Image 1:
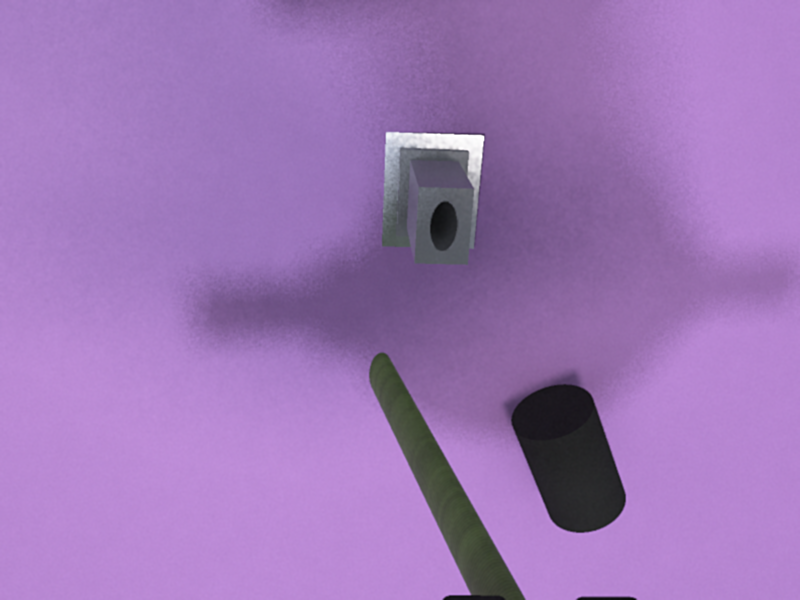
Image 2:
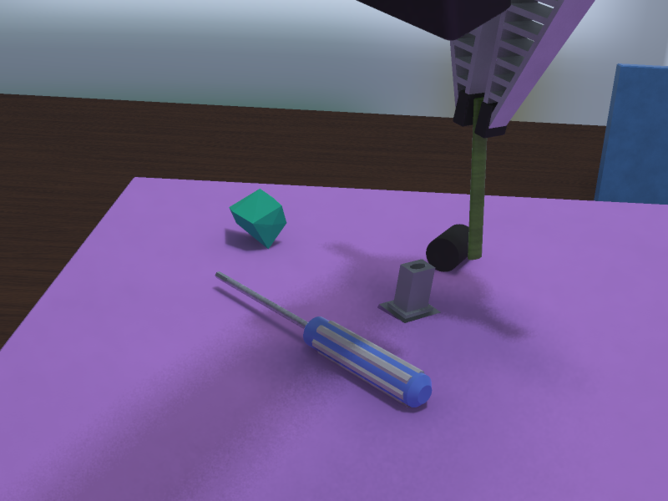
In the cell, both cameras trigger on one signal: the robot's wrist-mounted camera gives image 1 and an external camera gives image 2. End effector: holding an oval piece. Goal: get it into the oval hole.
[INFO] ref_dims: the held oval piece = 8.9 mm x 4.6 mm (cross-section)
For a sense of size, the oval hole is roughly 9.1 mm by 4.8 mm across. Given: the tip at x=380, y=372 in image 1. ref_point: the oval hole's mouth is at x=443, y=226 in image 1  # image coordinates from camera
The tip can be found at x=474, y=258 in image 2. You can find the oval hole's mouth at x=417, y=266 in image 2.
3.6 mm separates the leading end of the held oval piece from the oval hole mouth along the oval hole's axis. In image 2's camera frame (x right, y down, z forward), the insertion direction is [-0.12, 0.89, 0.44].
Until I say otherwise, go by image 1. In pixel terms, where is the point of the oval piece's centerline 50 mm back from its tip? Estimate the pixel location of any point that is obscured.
x=477, y=559
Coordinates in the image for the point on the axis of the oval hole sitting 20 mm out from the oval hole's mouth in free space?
x=458, y=266
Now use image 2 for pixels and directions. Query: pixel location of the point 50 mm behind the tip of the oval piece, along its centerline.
x=479, y=156
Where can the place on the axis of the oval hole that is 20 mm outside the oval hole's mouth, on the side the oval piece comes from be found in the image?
x=424, y=228
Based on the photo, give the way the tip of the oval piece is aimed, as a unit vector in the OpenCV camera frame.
[0.01, 0.96, 0.28]
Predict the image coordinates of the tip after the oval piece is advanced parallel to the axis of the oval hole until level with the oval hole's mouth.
x=473, y=264
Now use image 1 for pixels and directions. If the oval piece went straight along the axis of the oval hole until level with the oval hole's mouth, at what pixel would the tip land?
x=379, y=363
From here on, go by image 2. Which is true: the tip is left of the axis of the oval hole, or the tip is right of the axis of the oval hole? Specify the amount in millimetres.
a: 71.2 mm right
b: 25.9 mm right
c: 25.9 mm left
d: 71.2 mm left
b
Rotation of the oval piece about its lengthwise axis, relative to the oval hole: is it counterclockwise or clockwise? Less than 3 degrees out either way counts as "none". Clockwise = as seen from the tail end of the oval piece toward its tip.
none
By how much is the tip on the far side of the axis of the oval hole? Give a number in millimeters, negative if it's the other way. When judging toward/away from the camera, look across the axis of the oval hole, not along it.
+13.5
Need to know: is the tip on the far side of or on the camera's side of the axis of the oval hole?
Far side
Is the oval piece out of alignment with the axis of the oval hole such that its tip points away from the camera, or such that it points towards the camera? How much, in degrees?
Towards, 8.5 degrees
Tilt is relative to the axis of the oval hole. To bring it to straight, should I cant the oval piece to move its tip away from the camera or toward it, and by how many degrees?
Tip away from the camera, 8.5°
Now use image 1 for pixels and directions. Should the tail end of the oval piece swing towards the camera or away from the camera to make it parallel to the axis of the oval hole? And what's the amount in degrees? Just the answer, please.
Towards, 2.8 degrees
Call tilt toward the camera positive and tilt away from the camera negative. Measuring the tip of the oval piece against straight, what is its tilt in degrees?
+2.8°
